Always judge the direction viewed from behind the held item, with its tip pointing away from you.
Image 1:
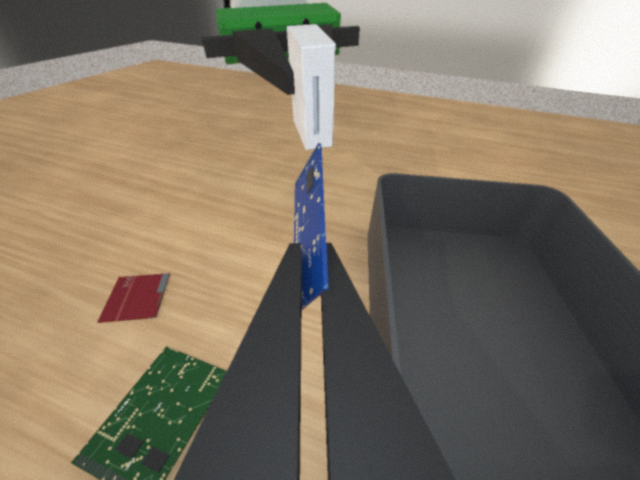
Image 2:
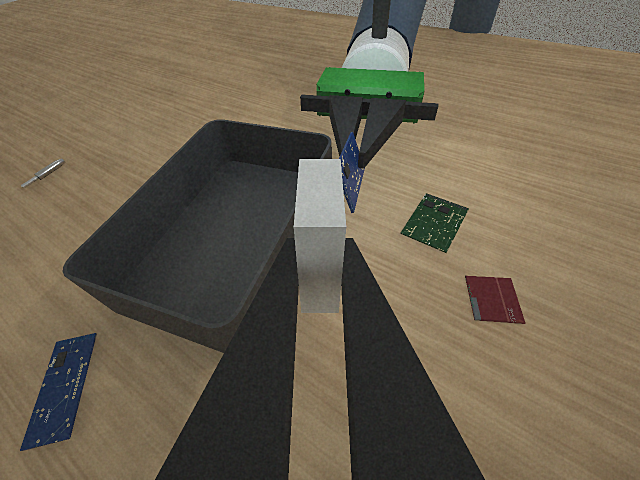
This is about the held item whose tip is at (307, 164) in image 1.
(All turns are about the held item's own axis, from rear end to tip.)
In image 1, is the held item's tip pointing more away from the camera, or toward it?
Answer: away
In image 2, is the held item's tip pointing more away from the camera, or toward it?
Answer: toward
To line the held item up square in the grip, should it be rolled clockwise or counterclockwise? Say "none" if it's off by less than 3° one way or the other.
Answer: counterclockwise
